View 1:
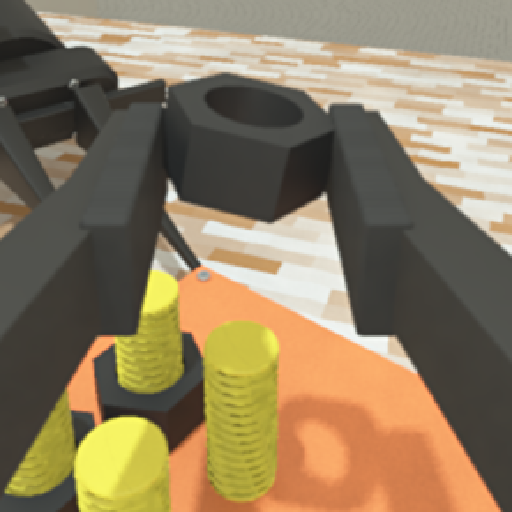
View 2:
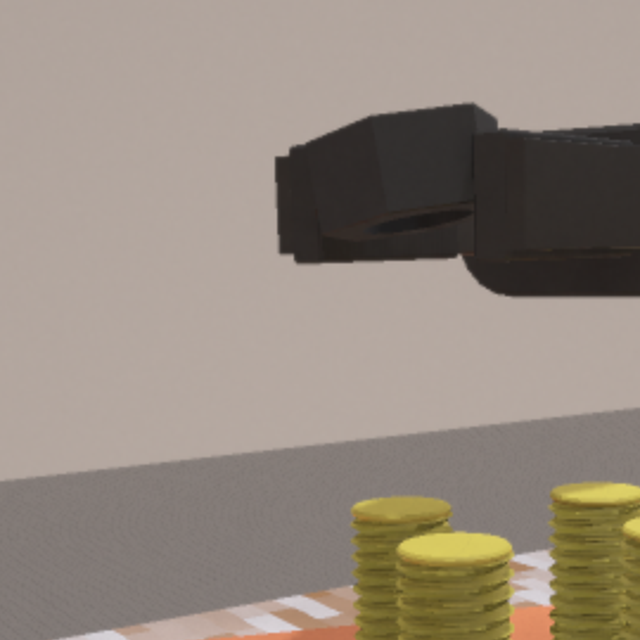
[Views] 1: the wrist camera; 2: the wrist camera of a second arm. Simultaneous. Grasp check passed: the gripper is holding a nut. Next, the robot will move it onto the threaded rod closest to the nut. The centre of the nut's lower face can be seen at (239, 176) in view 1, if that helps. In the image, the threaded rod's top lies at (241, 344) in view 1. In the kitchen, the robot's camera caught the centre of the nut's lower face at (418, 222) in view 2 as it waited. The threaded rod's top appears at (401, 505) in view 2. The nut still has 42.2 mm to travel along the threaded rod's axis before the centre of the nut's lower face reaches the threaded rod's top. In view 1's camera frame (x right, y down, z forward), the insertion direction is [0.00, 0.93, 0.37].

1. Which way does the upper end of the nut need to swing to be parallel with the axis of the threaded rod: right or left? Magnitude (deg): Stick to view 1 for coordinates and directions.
11° left
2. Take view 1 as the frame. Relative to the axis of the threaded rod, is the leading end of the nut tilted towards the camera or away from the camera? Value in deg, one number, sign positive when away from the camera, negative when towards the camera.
0
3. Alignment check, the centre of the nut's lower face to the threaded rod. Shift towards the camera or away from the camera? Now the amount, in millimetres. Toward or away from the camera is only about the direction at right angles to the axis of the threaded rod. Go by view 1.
6 mm away
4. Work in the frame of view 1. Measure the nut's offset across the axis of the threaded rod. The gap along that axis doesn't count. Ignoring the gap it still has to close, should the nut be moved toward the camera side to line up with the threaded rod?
No
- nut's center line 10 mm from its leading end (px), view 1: (250, 125)
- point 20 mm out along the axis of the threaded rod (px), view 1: (241, 262)
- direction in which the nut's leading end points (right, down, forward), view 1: [-0.18, 0.91, 0.36]
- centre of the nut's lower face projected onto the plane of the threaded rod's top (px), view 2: (425, 499)
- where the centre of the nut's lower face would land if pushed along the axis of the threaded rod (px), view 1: (240, 366)
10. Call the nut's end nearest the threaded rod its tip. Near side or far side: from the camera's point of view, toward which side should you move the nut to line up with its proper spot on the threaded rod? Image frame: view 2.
Near side
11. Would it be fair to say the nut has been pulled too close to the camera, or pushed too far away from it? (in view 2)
pushed
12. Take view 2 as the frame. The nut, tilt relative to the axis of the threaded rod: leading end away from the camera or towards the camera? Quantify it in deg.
6° towards
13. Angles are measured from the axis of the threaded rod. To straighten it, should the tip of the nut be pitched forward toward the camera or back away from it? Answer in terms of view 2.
The tip should be pitched back away from the camera.
